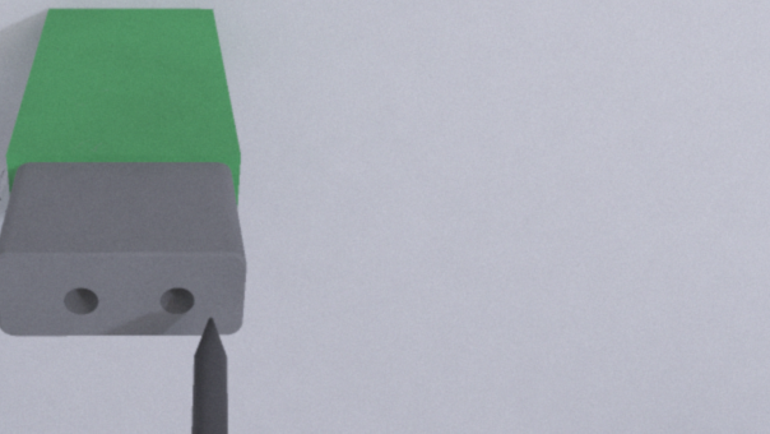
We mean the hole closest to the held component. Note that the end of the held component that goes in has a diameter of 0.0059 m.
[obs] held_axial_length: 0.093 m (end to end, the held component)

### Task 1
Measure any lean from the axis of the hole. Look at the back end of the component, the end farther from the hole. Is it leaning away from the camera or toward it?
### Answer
Away

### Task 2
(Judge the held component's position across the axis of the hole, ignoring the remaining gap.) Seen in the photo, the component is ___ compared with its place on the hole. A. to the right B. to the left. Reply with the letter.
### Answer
A

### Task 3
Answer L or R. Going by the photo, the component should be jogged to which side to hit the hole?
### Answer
L

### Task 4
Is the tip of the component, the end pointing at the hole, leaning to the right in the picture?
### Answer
Yes

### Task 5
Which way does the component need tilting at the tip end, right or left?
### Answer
Left
